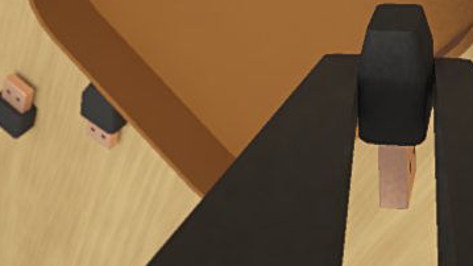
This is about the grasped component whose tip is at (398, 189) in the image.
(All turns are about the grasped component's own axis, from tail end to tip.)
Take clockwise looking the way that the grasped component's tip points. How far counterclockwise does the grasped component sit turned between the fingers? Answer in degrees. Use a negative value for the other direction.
-6.2
